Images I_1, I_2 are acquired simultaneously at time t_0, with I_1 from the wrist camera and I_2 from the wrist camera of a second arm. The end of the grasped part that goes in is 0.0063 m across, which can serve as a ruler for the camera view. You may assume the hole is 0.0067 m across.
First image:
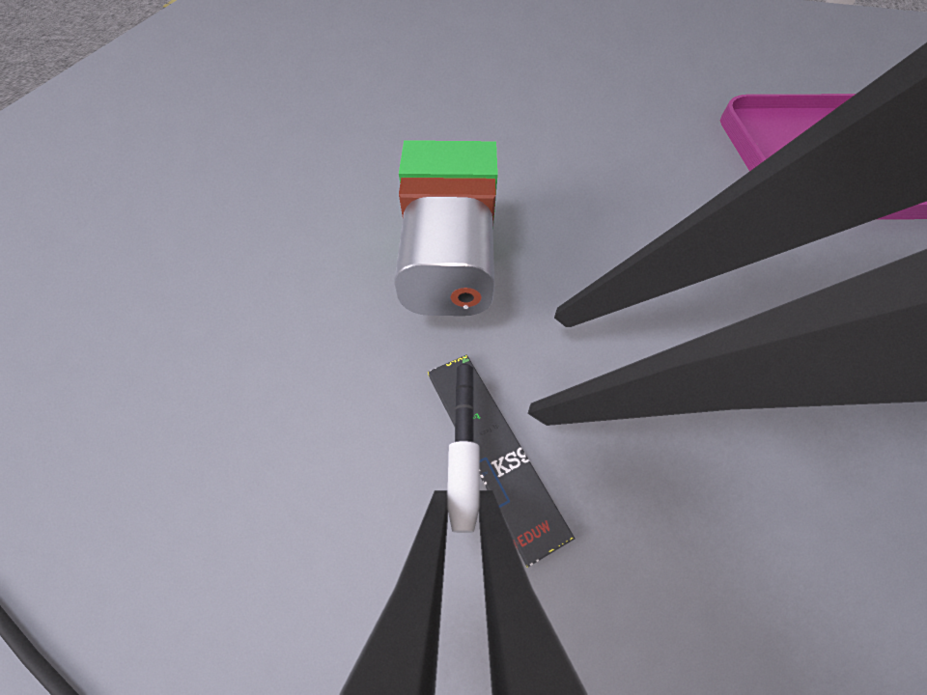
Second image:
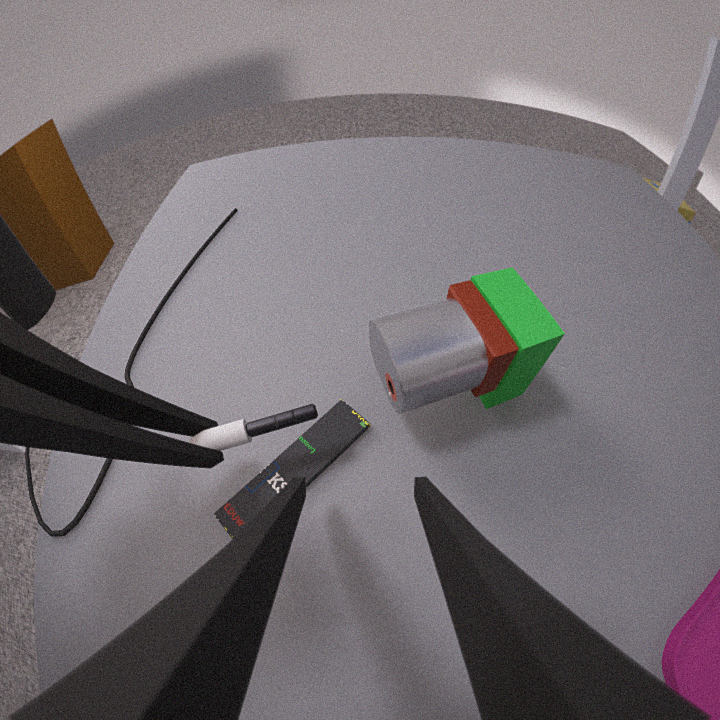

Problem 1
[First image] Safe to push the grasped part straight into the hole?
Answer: Yes. It's lined up and straight, so push it straight in.
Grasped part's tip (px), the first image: (464, 366)
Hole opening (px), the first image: (465, 297)
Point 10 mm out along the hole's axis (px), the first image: (465, 317)
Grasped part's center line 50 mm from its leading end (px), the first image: (463, 511)
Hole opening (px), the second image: (391, 387)
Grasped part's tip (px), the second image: (316, 410)
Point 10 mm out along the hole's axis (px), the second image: (368, 394)
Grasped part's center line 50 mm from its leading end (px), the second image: (204, 442)
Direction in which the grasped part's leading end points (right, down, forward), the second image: [0.95, -0.28, 0.14]
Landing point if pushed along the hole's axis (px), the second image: (391, 387)
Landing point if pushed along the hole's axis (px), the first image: (466, 297)
